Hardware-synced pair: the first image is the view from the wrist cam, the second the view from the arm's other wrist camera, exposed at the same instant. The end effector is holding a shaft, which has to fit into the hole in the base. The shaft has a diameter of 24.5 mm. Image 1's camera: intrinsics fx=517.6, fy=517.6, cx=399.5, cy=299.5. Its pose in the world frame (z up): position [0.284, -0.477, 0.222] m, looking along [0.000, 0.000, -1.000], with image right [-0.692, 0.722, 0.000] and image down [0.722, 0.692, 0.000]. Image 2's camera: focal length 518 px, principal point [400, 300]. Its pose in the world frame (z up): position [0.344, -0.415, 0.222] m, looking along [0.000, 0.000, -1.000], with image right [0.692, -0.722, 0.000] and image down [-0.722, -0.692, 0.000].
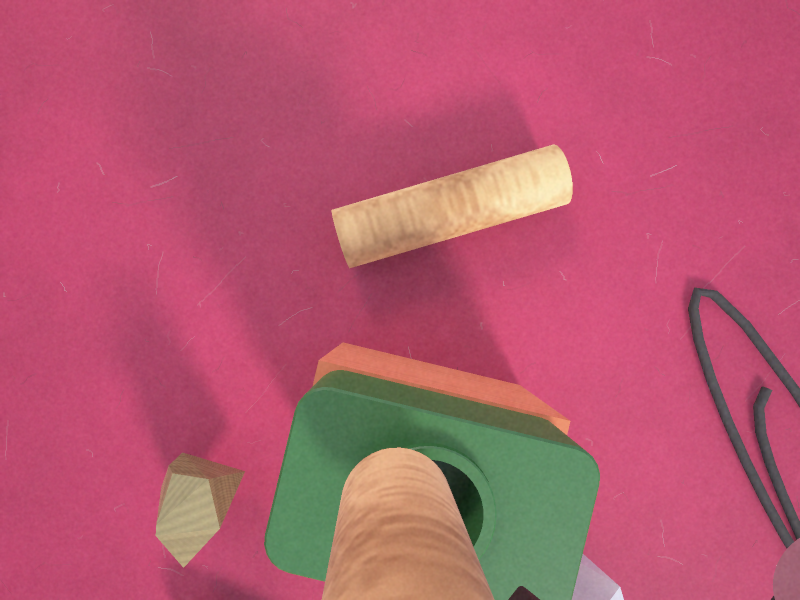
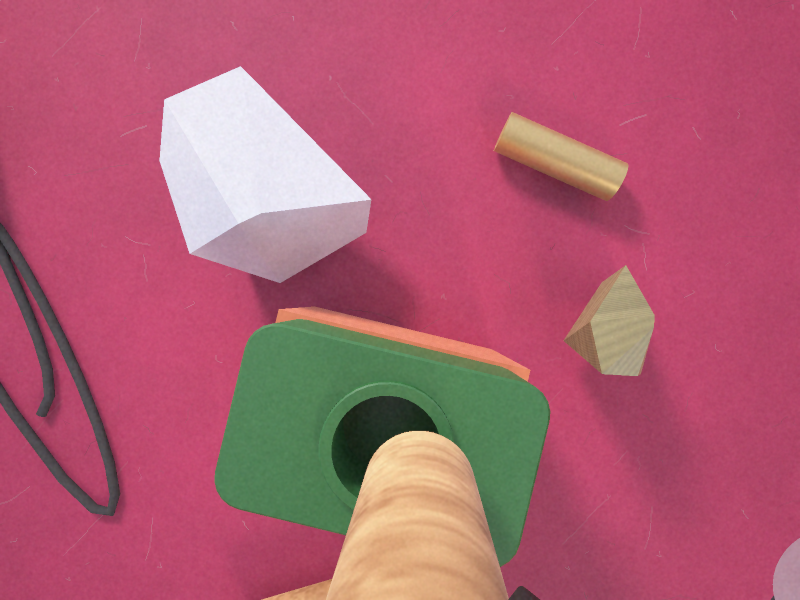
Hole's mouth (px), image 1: [428, 515]
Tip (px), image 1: [396, 503]
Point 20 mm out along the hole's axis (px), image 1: [433, 557]
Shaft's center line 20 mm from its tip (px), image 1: [400, 544]
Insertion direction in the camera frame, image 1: [0.00, 0.00, 1.00]
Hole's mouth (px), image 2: [386, 450]
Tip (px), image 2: [419, 485]
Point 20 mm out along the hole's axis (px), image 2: [384, 480]
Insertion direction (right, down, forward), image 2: [0.00, 0.00, 1.00]
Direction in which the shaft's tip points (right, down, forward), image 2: [0.04, -0.01, 1.00]
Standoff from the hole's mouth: 7.1 mm
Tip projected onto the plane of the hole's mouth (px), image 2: [418, 474]
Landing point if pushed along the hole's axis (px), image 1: [396, 491]
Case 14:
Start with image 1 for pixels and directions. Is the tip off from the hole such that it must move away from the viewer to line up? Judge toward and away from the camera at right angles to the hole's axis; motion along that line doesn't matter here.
Yes
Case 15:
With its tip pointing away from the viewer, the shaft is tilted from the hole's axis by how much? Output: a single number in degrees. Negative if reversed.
1
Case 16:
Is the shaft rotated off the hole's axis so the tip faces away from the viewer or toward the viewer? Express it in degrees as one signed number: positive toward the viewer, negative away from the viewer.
-1
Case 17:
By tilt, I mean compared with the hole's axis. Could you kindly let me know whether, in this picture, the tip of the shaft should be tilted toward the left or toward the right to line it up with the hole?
The tip should be tilted toward the right.
